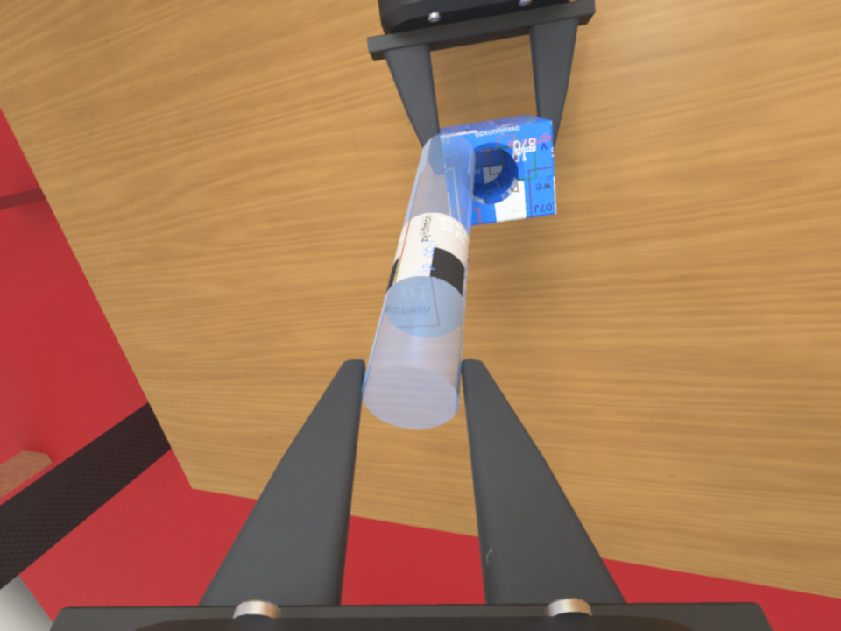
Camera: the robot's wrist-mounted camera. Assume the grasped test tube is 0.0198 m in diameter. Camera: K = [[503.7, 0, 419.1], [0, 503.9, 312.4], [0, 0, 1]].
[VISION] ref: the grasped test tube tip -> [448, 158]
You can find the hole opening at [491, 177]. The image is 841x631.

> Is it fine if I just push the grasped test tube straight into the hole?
No. Tilt the grasped test tube's rear end 4 degrees to the right and 18 degrees toward the top of the picture, pivoting on its tip. Shift the grasped test tube 16.5 mm to the right and 7.3 mm toward the bottom of the picture. Then push it straight in.
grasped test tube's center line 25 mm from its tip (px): [443, 190]
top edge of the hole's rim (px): [492, 148]
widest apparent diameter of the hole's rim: 58 px
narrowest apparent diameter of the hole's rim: 55 px
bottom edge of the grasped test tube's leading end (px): [448, 180]
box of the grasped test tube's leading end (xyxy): [424, 134, 472, 180]
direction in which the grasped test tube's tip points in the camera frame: [0.11, -0.66, 0.74]
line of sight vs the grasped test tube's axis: 25 degrees
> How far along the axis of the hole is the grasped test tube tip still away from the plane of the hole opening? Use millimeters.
Unclear from nearly end-on: roughly 0 to 10 mm. A side view would help.
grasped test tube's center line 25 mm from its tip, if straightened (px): [449, 167]
